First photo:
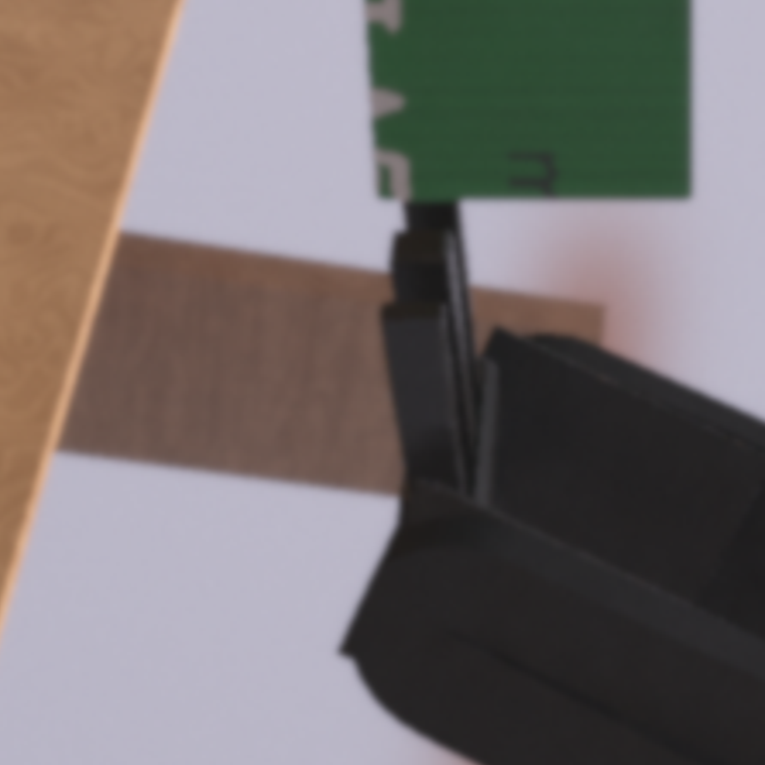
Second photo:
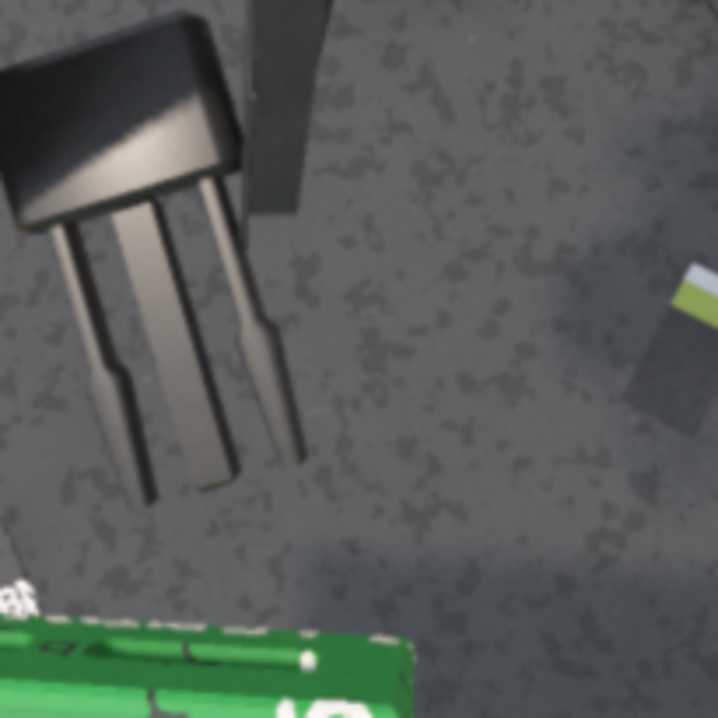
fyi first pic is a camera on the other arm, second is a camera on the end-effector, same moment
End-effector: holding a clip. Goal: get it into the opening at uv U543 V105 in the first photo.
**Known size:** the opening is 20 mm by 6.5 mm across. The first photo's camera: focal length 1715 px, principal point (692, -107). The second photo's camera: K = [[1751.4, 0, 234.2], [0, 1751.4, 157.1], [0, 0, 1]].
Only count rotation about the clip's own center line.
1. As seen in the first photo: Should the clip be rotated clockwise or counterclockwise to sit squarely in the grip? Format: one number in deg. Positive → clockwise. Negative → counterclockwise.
+11
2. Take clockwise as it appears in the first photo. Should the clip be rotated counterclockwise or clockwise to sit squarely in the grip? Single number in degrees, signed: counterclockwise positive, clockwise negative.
-11
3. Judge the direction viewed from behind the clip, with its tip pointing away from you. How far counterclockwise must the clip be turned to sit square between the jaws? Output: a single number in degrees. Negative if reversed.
+11
